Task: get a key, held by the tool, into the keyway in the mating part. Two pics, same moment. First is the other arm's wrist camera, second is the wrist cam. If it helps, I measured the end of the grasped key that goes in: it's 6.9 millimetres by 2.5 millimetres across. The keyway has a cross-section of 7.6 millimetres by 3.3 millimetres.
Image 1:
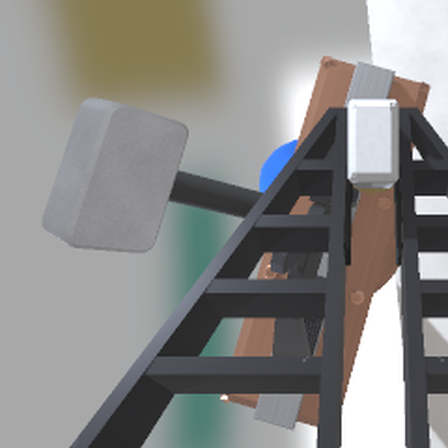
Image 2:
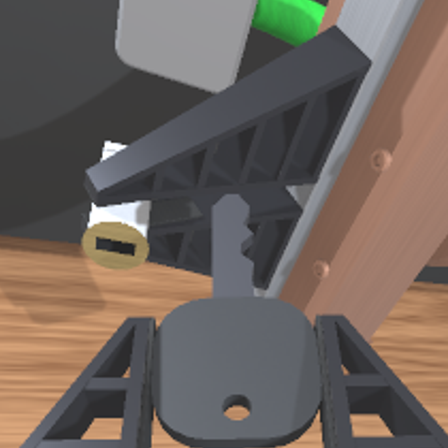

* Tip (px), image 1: (278, 259)
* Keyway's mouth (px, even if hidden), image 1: (373, 159)
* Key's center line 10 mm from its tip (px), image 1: (289, 255)
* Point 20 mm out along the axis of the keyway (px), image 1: (373, 167)
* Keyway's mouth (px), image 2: (115, 246)
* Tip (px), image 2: (232, 199)
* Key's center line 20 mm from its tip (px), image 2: (234, 287)
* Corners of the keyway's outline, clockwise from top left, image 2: (96, 236), (136, 244), (134, 256), (95, 248)
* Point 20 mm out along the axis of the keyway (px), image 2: (103, 325)
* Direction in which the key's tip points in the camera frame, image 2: [-0.02, -0.85, 0.53]
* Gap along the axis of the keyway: 1.6 mm
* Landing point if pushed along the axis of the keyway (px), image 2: (231, 193)
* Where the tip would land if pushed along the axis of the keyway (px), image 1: (276, 259)
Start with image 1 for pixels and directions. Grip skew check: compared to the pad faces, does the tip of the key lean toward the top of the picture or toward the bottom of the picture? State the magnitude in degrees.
1 deg up
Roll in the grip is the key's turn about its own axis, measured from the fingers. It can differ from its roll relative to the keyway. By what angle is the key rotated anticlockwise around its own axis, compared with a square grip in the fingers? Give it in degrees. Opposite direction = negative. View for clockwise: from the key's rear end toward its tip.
0
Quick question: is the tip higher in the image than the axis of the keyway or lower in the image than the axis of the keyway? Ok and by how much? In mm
18.7 mm lower
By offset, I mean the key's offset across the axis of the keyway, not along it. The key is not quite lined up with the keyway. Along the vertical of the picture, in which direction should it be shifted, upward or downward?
Upward
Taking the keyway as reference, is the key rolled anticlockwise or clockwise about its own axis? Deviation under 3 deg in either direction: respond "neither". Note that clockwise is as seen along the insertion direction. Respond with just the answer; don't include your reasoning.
Anticlockwise
